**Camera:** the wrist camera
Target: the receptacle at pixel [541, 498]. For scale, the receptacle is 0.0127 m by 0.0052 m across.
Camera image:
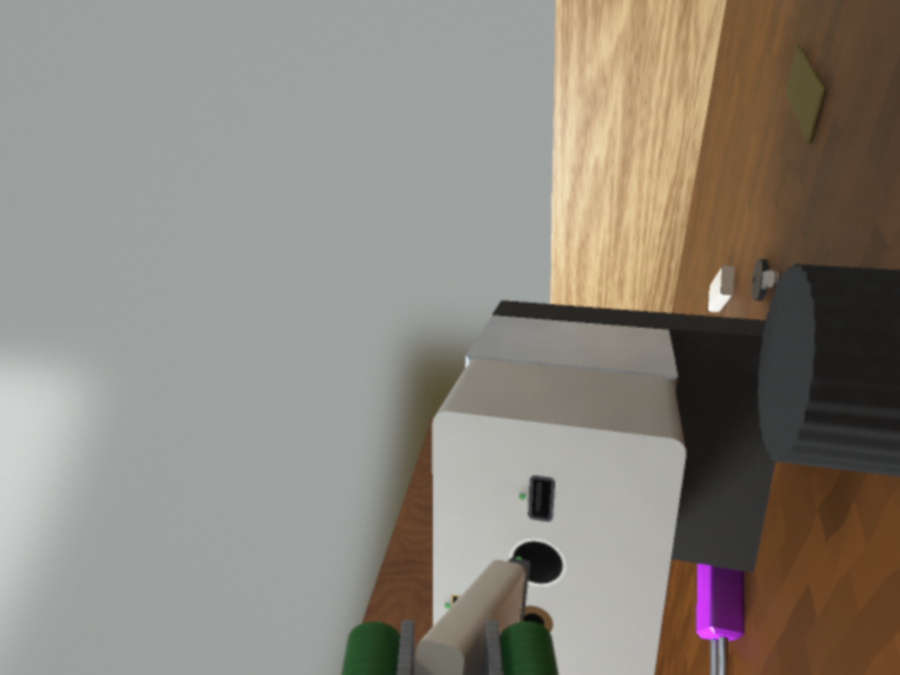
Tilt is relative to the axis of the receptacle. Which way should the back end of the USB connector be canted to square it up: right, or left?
It should be canted right.
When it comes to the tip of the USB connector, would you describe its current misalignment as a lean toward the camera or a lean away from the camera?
Away
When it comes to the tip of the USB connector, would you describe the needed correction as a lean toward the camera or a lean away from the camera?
Toward
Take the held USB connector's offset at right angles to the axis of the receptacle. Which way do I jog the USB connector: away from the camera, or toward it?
away
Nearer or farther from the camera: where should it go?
farther
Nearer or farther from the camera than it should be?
nearer
